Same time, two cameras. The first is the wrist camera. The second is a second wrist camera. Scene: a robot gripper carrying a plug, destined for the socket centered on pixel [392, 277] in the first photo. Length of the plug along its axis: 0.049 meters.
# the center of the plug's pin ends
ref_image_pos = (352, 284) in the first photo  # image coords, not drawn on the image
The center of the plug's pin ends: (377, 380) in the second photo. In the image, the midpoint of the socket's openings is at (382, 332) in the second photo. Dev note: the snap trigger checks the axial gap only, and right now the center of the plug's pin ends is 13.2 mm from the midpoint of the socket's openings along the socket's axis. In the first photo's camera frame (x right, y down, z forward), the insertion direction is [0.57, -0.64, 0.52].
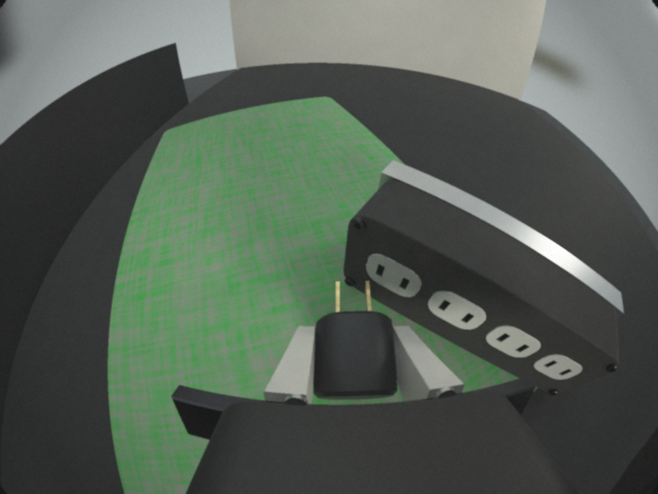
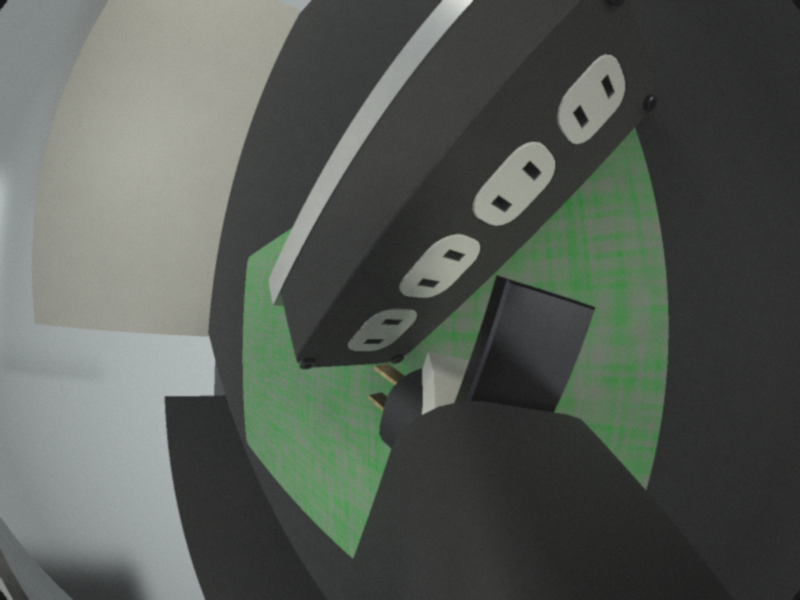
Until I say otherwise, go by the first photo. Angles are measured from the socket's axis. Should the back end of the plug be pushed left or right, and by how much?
Left, 33.5°

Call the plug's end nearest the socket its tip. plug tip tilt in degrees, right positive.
-33.5

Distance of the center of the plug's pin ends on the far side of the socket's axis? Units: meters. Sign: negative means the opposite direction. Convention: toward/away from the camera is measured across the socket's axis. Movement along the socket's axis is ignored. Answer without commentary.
0.0025

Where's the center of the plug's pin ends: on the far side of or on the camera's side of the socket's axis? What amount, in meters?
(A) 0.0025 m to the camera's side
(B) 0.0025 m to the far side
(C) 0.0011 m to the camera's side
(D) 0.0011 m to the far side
B

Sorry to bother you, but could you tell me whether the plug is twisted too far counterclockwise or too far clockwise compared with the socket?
Counterclockwise

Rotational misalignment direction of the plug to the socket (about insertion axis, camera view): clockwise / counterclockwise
counterclockwise
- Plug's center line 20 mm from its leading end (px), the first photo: (353, 327)
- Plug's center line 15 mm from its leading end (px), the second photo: (403, 401)
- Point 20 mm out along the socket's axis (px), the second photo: (403, 380)
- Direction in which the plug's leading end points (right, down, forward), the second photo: [-0.64, -0.30, 0.71]
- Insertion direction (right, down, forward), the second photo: [-0.38, -0.78, 0.50]
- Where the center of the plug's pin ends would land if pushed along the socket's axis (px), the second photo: (365, 350)
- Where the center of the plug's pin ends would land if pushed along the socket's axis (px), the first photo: (367, 264)
